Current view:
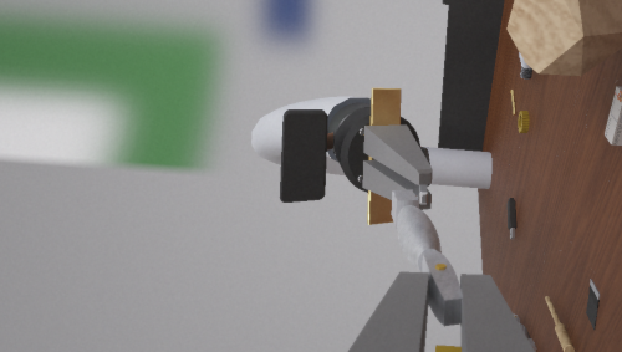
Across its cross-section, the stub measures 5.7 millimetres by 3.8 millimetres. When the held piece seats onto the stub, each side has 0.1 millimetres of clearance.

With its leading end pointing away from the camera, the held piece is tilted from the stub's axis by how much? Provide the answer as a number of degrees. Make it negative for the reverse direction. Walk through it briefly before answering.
Leading end at [402, 202]
50 mm back along its center line: [422, 245]
If it were straight, that would be at [396, 252]
The difference has a component of 5.2 px closer to the camera
At about 3.16 px/mm, that's 5.2 / 3.16 = 1.6 mm
Its tail end leans asin(1.6 / 50) = 2° that way, so its leading end points farther from the camera
Final answer: 2
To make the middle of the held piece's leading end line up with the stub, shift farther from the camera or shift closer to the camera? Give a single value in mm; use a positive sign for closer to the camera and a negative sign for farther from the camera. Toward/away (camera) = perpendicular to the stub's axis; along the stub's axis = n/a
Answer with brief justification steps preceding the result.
Leading end at [402, 202], stub at [423, 198]
Gap along the axis ≈ 6.4 mm
Pushed straight on, it lands at [402, 197]
Its miss has a component of 1.1 px closer to the camera
Scale that way ≈ 2.16 px/mm
Offset = 1.1 / 2.16 = 0.5 mm
Final answer: -0.5
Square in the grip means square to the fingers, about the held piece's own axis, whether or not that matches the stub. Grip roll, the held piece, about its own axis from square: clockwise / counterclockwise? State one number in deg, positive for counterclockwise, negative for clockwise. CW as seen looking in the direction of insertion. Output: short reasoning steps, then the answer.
Across its leading end, its midline runs from [391, 202] to [412, 201]
Square in the fingers, that would run from [391, 202] to [412, 201]
So it's rolled about 0°
Final answer: 0
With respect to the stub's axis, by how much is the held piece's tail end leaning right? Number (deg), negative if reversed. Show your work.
Leading end at [402, 202]
50 mm back along its center line: [422, 245]
If it were straight, that would be at [396, 252]
The difference has a component of 25.7 px right
At about 3.12 px/mm, that's 25.7 / 3.12 = 8.2 mm
Its tail end leans asin(8.2 / 50) = 9° that way, so its leading end points left
Final answer: 9
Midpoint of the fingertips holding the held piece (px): [444, 286]
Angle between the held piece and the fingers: 15°
